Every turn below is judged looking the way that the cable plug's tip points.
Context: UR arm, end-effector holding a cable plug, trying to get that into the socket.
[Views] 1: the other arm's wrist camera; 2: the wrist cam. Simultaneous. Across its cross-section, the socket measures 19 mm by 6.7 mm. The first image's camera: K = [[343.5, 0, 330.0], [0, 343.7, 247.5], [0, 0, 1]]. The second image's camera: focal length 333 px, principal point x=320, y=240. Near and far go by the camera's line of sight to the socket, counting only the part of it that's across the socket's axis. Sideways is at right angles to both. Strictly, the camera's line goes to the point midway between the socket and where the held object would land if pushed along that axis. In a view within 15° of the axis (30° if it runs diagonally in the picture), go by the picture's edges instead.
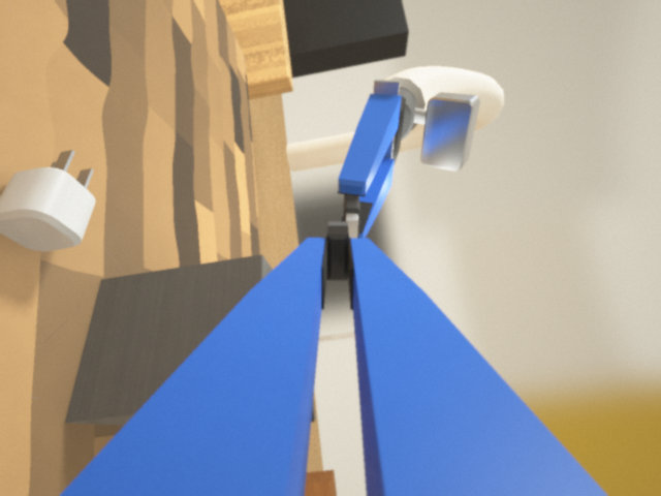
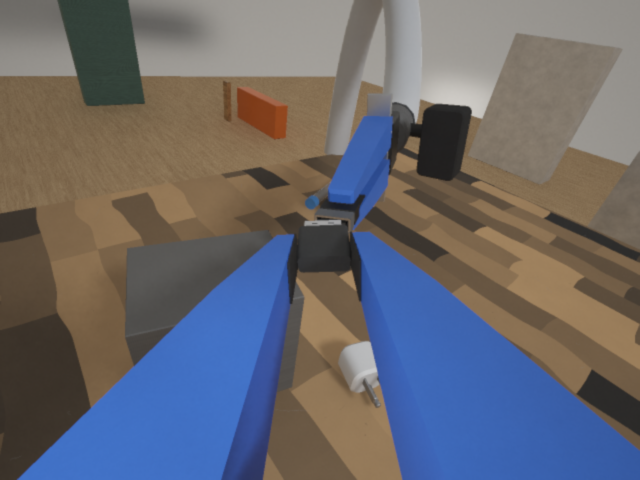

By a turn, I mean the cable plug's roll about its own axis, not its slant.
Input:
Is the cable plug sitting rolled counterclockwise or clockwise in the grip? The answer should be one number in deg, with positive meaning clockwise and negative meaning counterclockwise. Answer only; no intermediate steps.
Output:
0
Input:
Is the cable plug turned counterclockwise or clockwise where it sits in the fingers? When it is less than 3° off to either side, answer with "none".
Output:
none
